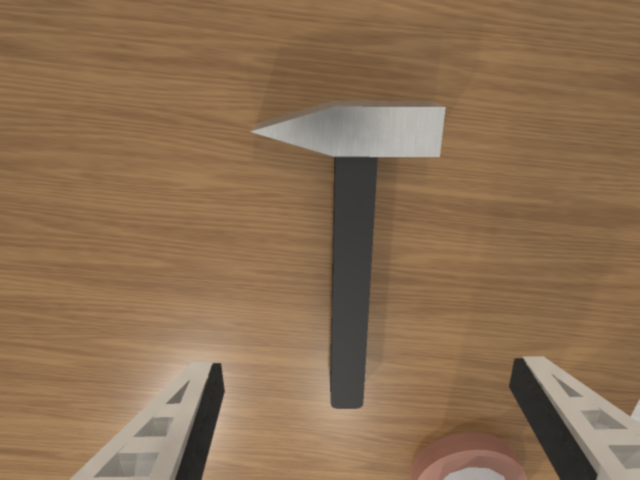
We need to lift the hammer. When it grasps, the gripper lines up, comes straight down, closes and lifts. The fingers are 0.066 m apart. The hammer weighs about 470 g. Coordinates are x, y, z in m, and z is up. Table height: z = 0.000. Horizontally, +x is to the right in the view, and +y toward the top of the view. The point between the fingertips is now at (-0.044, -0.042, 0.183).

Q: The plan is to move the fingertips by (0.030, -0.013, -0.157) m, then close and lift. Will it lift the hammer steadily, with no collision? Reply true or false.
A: false

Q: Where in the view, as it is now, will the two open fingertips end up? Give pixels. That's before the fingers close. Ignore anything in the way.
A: (332, 203) and (450, 201)

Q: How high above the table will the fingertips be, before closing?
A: 0.026 m
